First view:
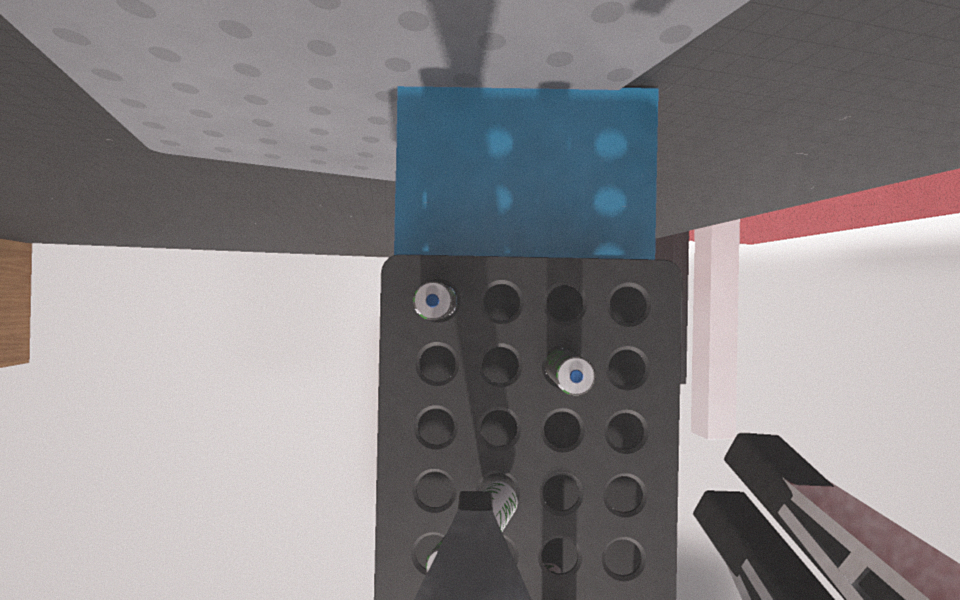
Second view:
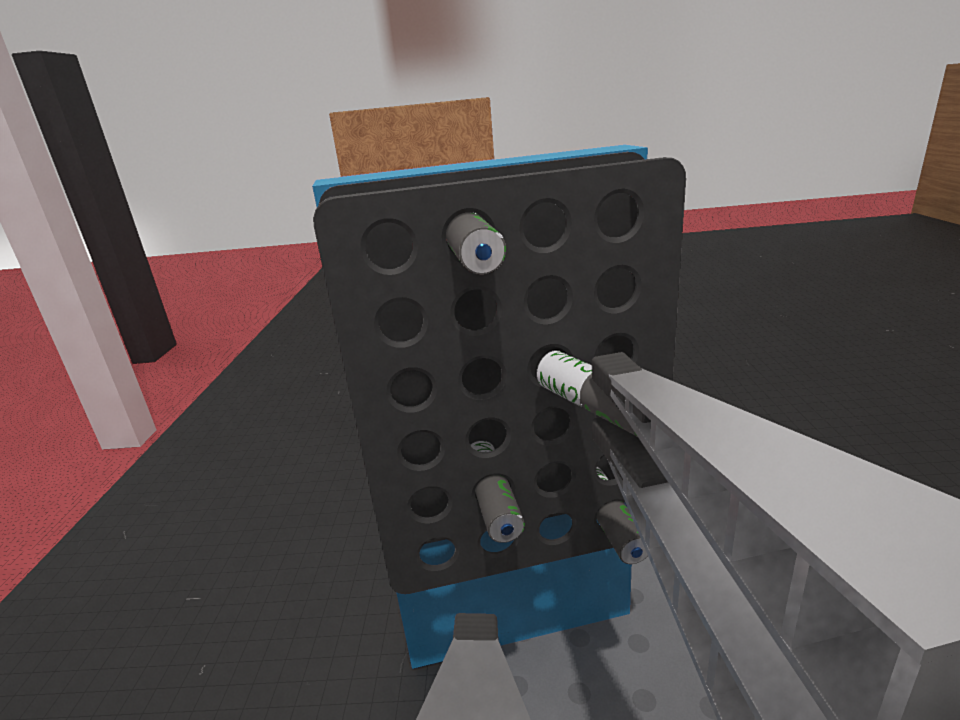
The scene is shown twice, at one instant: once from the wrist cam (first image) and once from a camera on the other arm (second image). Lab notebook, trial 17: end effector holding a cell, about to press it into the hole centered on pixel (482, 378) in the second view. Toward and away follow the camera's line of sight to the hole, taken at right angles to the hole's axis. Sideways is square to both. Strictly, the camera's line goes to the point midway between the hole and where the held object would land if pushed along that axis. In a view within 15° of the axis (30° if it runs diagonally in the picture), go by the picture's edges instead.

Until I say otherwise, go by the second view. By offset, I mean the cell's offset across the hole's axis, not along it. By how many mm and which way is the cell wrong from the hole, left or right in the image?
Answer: 23.3 mm right

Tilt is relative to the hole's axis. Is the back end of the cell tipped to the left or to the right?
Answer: right

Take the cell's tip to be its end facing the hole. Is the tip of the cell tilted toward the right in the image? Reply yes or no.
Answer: no

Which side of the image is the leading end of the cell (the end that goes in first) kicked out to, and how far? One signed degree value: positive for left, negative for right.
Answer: 20°
